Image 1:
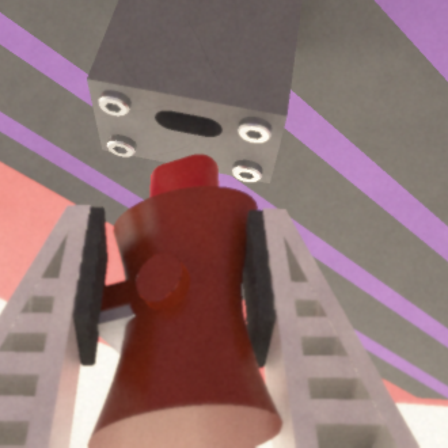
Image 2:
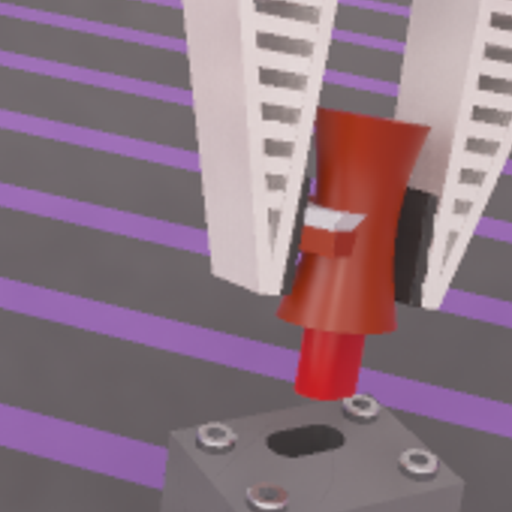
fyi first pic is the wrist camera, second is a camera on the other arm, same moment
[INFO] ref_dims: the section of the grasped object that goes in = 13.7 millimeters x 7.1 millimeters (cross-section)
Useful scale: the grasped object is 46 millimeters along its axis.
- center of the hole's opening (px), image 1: (188, 124)
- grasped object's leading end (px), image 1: (184, 170)
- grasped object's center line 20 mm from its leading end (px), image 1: (183, 261)
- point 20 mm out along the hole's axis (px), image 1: (165, 215)
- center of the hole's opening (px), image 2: (305, 440)
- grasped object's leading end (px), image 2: (324, 393)
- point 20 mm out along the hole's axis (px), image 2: (321, 333)
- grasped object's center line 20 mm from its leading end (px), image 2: (345, 272)
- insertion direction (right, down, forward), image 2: [-0.12, 0.95, 0.28]
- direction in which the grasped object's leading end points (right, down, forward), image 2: [-0.17, 0.98, -0.04]
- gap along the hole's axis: 9.6 mm
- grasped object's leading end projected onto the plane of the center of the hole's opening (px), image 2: (316, 444)
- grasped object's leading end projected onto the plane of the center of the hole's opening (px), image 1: (194, 129)

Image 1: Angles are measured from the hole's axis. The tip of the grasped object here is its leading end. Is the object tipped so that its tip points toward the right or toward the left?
Its tip points toward the left.

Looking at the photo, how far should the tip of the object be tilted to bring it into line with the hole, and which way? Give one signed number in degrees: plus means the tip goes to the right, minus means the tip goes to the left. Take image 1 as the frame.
10°

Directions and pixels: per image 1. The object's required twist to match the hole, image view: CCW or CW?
CW

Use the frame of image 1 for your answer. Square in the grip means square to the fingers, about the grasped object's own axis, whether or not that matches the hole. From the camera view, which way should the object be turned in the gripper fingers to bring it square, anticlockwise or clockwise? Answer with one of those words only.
clockwise

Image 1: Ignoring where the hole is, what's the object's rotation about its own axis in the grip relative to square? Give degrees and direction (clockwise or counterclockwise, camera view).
26° counterclockwise

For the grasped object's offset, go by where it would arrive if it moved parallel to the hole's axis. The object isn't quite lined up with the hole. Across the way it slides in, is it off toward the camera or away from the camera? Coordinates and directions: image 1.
away

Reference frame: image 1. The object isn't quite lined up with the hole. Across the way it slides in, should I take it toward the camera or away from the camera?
toward

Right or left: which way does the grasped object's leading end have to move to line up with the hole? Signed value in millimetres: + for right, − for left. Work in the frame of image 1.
-1.4

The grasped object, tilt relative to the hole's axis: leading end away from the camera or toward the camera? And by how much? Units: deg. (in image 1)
away, 16 deg

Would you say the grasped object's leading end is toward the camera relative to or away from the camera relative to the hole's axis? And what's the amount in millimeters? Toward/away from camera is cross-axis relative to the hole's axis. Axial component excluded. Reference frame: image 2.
toward, 0.5 mm

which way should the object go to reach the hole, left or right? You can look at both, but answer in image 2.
left

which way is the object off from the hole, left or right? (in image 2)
right
